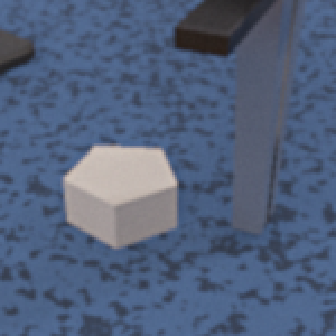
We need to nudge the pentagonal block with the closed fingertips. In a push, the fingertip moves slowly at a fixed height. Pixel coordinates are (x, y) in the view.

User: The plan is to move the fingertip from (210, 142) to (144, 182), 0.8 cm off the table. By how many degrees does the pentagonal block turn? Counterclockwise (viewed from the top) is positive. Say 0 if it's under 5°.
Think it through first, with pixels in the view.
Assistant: In the view, it goes mostly left.
The center of mass is at (123, 193).
The push's line passes through the center of mass.
Pushing left, through the center of mass, slides it with almost no turn.
Answer: 0
